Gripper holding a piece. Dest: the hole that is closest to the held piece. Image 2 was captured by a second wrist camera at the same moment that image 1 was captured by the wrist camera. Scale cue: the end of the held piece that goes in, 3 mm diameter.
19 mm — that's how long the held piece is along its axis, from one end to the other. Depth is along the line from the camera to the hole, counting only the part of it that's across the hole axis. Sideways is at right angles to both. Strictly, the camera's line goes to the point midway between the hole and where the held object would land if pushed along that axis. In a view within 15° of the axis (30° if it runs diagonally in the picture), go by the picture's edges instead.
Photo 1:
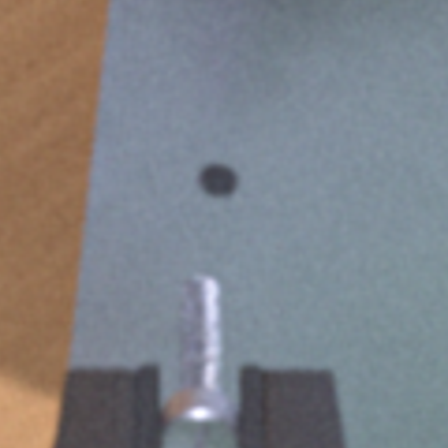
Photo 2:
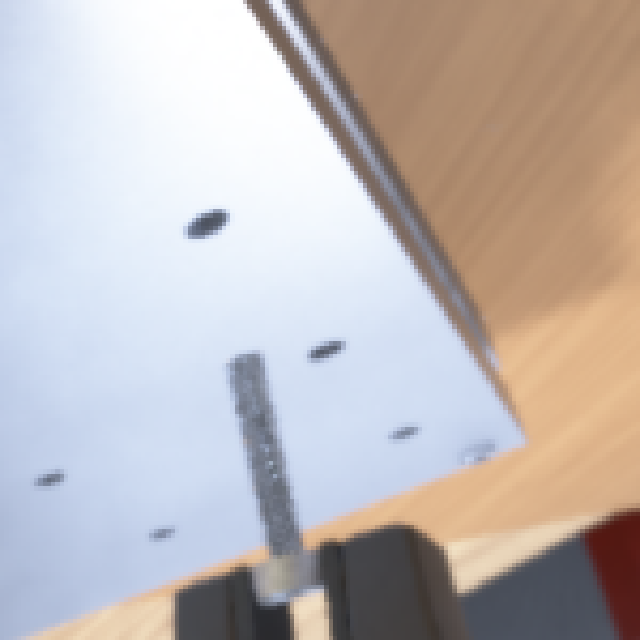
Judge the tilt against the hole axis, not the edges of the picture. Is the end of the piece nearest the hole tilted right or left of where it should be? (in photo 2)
right
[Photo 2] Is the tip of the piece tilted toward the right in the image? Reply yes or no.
yes
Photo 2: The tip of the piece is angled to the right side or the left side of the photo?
It is angled to the right side.
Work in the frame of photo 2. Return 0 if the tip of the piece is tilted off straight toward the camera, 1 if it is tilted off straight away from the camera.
0
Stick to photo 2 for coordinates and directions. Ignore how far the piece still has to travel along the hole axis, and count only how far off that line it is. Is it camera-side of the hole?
Yes.
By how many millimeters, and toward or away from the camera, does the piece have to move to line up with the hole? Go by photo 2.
0.9 mm away from the camera.
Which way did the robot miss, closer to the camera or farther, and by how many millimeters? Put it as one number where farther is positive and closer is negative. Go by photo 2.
-0.9 mm
